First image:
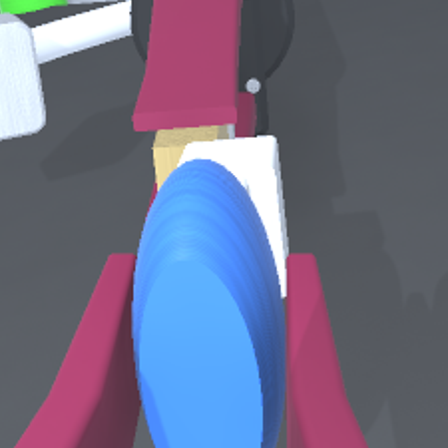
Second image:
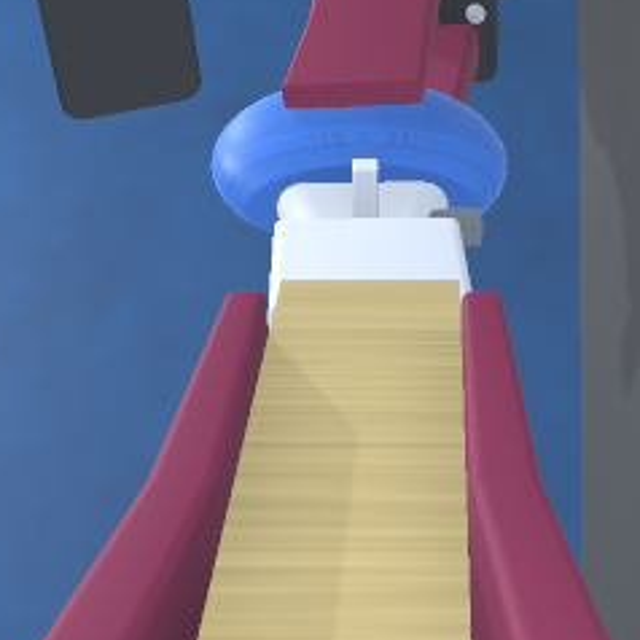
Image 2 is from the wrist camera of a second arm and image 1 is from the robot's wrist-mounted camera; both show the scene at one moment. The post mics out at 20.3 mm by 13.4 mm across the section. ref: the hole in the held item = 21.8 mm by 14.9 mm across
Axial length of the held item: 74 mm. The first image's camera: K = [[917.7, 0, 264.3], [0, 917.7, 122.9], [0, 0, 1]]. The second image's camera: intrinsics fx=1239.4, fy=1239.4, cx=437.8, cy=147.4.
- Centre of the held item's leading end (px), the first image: (237, 199)
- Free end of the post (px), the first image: (189, 190)
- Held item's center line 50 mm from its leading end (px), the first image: (217, 307)
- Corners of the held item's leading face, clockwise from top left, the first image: (184, 143), (276, 134), (288, 253), (199, 261)
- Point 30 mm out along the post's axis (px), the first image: (180, 255)
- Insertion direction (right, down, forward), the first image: [-0.02, -0.32, 0.95]
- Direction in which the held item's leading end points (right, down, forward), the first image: [0.03, -0.24, 0.97]
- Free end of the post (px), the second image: (371, 329)
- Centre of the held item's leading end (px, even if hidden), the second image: (371, 366)
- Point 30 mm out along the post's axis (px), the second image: (382, 213)
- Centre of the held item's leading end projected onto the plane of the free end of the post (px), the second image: (368, 403)
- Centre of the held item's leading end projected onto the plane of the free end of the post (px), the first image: (237, 184)
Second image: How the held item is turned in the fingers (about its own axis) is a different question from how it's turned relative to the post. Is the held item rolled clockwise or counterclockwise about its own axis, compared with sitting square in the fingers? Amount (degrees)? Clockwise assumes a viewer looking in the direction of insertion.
Counterclockwise, 6°
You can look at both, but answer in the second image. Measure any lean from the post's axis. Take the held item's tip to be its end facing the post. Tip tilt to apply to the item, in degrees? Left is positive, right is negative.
+5°
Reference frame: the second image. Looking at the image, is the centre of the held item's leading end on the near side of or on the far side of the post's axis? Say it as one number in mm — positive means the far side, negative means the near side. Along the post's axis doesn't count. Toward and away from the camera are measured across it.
10.2
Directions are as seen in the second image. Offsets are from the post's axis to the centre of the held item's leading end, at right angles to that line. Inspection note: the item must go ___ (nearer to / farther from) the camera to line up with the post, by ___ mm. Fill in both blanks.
Nearer to, 10.2 mm
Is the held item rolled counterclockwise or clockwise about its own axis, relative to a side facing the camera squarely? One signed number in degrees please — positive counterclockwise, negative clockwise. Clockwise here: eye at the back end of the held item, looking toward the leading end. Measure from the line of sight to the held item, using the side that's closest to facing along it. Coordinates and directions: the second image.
3
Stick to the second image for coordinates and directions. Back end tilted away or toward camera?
toward
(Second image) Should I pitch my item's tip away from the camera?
No.
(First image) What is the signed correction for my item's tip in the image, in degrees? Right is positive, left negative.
-4°
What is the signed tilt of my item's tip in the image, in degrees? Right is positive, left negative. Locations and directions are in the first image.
4°
